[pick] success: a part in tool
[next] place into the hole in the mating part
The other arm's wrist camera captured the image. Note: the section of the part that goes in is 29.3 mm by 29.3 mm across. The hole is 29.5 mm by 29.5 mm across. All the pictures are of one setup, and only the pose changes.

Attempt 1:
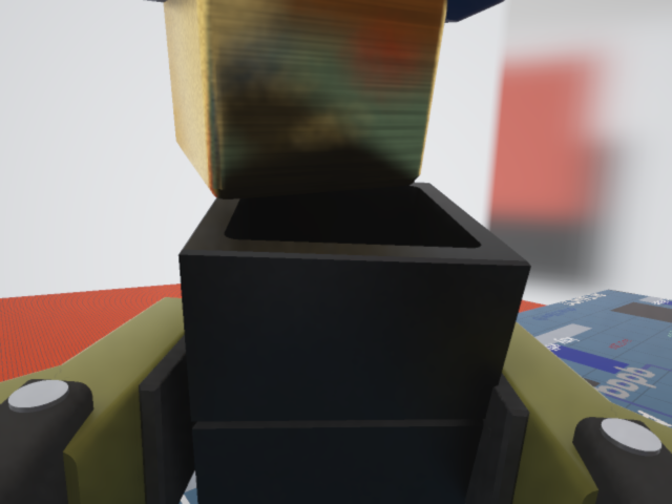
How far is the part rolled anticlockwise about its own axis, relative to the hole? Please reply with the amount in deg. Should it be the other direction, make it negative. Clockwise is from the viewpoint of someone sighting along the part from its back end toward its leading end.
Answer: 22
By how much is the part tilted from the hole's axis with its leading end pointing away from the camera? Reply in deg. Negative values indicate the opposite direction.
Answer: 3
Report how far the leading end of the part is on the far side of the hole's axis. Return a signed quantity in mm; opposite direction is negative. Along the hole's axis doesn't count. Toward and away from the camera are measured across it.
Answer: 7.2
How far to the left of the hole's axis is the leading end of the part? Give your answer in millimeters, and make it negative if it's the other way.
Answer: 8.5
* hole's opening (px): [344, 205]

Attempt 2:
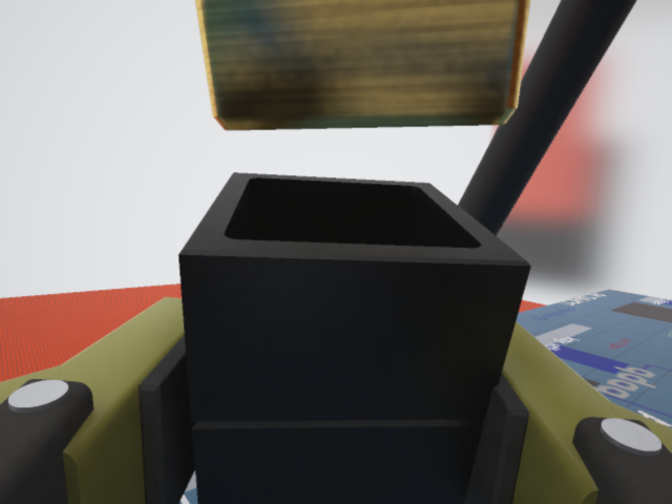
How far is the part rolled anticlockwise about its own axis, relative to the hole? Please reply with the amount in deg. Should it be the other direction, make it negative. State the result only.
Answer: -15
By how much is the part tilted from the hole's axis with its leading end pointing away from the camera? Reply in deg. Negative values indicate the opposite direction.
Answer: 1
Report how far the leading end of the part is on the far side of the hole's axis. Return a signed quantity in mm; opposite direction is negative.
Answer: -2.3
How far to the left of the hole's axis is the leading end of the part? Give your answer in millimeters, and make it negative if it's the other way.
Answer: -2.2
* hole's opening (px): [344, 205]

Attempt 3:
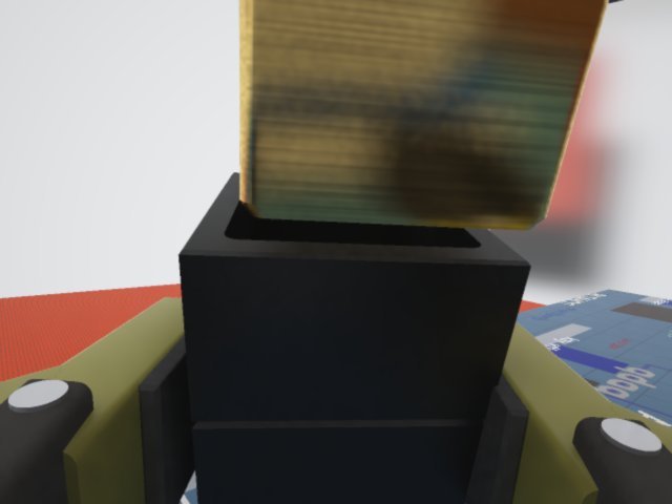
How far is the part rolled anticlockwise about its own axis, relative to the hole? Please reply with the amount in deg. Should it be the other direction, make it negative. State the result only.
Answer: 1
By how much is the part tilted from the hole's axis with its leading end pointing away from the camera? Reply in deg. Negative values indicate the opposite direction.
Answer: 0
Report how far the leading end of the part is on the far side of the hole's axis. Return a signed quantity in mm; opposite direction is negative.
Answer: -6.5
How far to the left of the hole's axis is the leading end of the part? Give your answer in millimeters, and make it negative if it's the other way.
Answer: -3.4
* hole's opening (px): [344, 205]

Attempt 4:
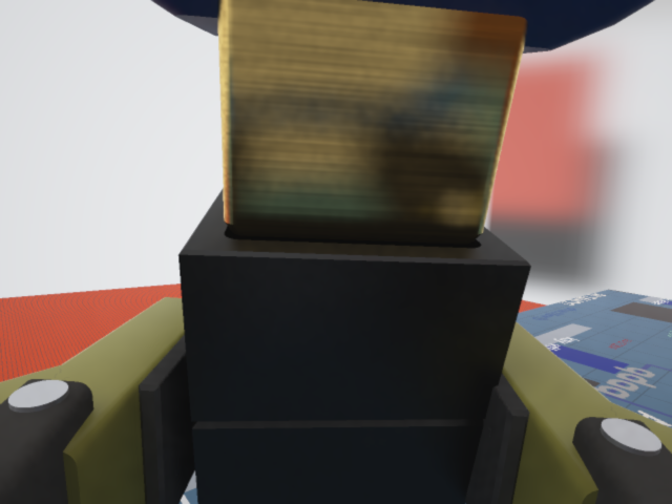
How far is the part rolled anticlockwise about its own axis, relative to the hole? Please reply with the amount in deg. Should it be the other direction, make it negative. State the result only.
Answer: 0
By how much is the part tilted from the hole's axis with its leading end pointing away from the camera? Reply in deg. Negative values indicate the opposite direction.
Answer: 0
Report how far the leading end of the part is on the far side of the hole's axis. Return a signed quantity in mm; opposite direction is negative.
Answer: -0.1
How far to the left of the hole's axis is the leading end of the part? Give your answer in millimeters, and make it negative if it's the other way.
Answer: 0.0
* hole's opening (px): [344, 205]

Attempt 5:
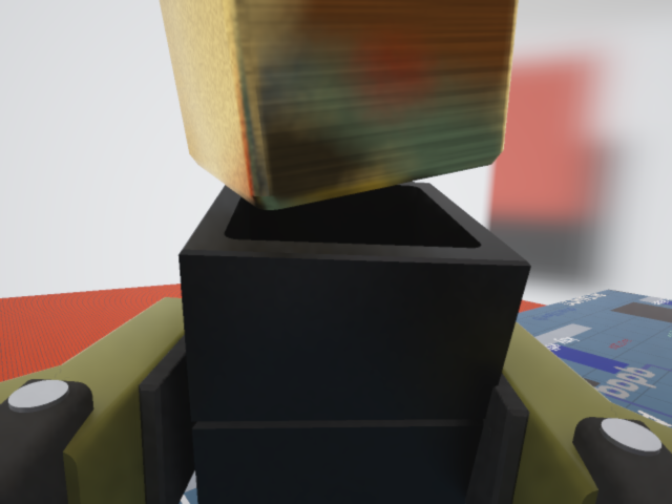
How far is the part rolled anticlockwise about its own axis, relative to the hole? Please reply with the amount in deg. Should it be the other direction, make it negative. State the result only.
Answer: 24
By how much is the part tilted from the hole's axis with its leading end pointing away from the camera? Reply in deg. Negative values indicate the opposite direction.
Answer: 1
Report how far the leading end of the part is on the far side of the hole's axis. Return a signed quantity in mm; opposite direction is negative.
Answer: -5.0
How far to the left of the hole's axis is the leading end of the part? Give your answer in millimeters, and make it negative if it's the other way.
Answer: 2.2
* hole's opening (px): [344, 205]

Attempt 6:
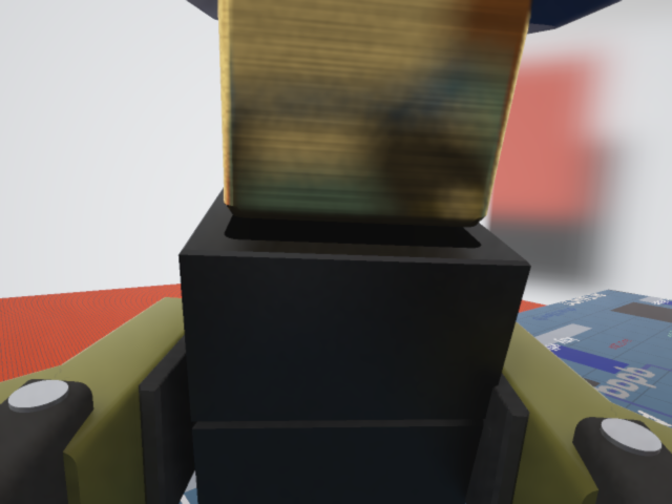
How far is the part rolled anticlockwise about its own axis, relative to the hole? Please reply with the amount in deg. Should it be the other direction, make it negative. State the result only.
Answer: 0
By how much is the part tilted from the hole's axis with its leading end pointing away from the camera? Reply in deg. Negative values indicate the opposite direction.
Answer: 0
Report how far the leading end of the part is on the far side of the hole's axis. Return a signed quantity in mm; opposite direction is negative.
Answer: 0.0
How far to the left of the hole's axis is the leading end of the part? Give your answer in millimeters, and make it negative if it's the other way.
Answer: 0.0
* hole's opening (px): [344, 205]

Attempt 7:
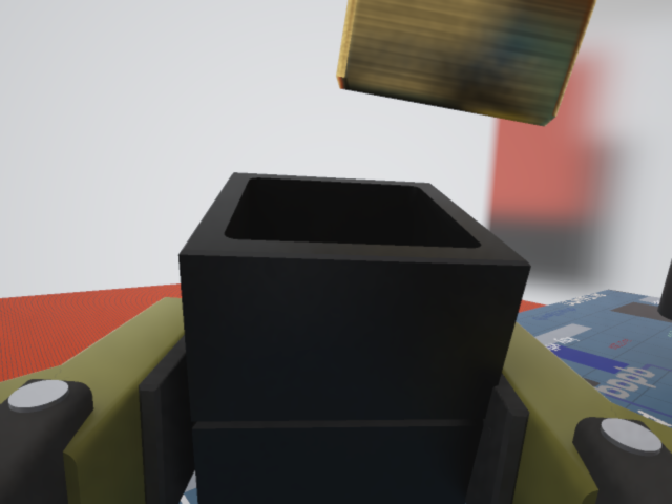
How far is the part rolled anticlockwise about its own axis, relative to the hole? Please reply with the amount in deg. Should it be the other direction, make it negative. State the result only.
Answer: -8
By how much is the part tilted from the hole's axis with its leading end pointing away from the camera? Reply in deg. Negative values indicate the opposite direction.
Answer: -1
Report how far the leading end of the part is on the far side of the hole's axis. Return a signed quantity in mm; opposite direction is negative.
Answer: 15.2
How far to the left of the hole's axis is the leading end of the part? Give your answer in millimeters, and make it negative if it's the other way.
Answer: -10.6
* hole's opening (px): [344, 205]

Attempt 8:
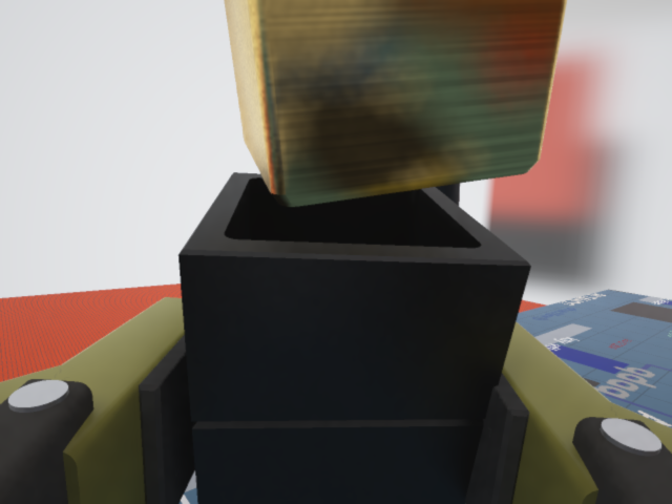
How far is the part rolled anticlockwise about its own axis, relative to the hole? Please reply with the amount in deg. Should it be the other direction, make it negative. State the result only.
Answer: 12
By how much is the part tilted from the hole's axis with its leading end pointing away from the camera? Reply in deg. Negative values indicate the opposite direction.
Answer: 4
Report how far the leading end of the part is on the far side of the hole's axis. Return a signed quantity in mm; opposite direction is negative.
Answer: -2.7
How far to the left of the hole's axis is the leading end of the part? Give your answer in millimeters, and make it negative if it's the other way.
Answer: -2.7
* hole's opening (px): [344, 205]
